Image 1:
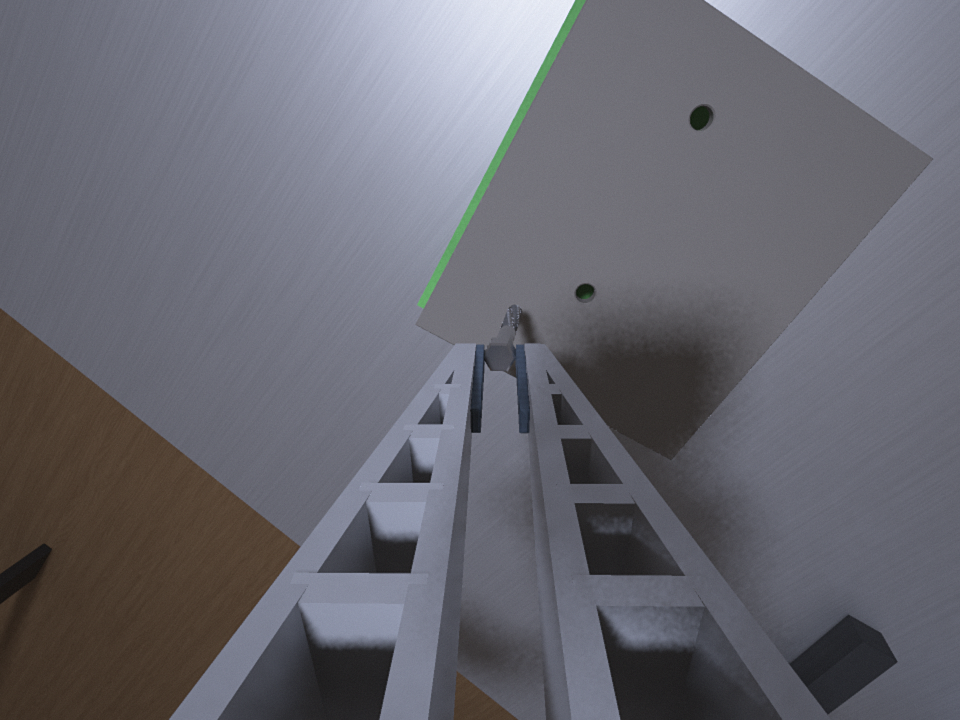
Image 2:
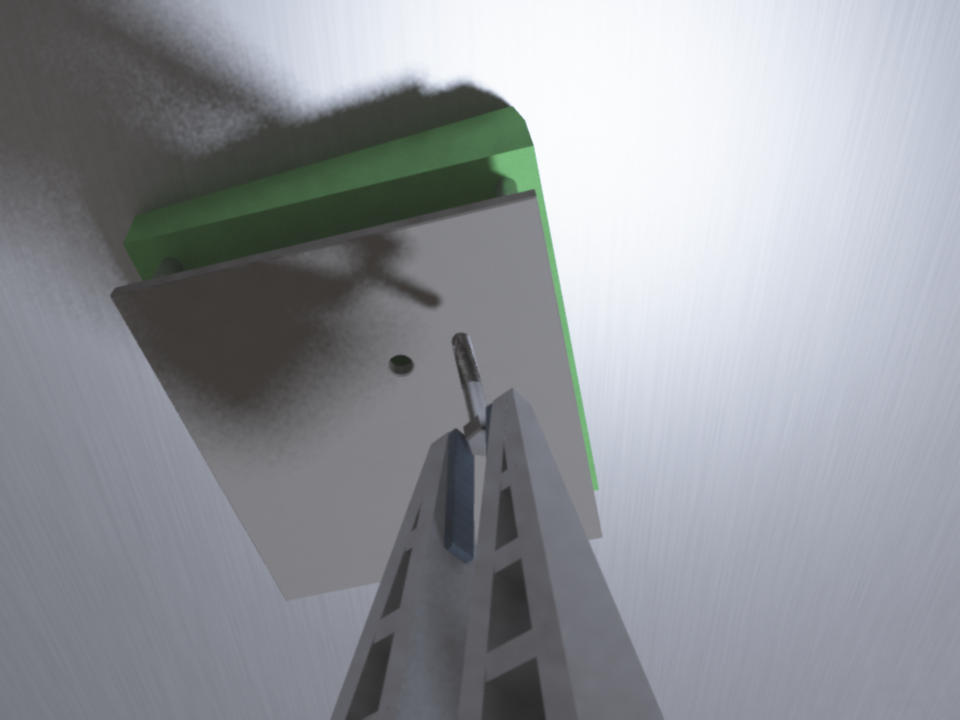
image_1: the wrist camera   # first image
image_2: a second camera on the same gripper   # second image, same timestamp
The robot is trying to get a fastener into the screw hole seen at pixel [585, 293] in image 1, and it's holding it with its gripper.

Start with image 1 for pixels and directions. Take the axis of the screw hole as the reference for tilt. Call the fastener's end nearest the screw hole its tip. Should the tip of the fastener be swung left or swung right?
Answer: It should be swung left.
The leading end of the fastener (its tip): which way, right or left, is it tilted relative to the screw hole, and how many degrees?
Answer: Right, 4°
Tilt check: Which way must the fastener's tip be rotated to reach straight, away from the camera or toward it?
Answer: The tip must be rotated 3° toward the camera.
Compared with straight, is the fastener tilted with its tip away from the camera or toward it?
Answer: It's tilted with its tip away from the camera.
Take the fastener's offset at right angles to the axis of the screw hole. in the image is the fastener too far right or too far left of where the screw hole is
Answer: too far left
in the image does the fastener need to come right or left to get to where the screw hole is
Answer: right
